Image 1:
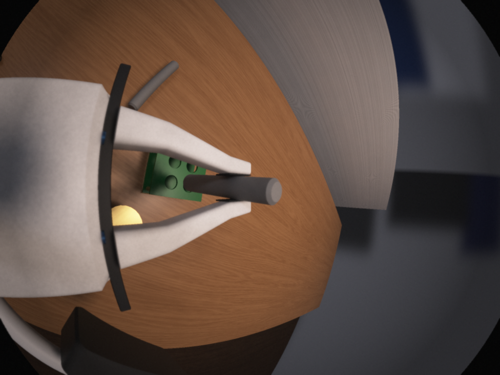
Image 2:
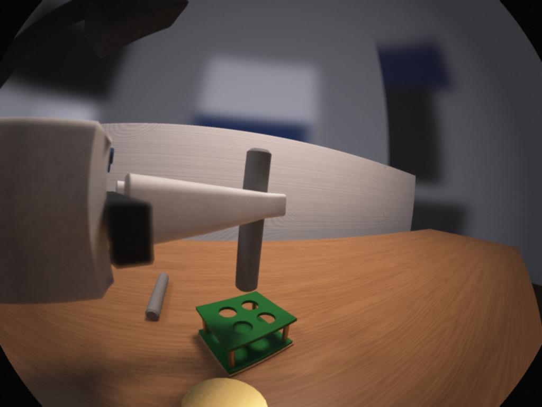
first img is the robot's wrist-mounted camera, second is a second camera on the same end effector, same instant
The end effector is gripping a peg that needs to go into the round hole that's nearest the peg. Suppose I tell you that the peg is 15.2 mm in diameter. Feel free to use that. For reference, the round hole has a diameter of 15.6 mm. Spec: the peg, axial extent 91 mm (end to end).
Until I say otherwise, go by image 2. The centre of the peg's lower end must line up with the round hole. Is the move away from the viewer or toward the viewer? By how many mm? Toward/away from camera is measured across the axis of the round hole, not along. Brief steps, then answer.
Image 2: leading end at [246, 287], round hole at [242, 326]
Image 1: leading end at [189, 182], round hole at [171, 182]
Let g be the gap along the axis, d the offset away from image 2's camera, and s the offset to the right in image 2
s ≈ 1.6 mm
In image 2 it looks 27.4 mm out along the axis: 0.75 g + 0.66 d = 27.4
In image 1 it looks -0.1 mm across the axis (down is positive): -0.73 d + 0.68 s = -0.1
Solving: g = 35.1 mm, d = 1.6 mm
Answer: toward, 1.6 mm
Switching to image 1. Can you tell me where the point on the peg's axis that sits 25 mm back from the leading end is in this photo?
[204, 184]
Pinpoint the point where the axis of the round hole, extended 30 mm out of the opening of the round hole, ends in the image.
[184, 182]
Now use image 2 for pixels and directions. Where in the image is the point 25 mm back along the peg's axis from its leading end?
[248, 254]
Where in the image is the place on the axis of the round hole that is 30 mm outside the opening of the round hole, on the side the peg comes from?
[243, 295]
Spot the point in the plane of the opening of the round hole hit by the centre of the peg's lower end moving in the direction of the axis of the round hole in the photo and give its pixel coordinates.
[244, 325]
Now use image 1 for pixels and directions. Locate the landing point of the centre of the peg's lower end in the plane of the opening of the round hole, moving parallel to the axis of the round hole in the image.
[173, 182]
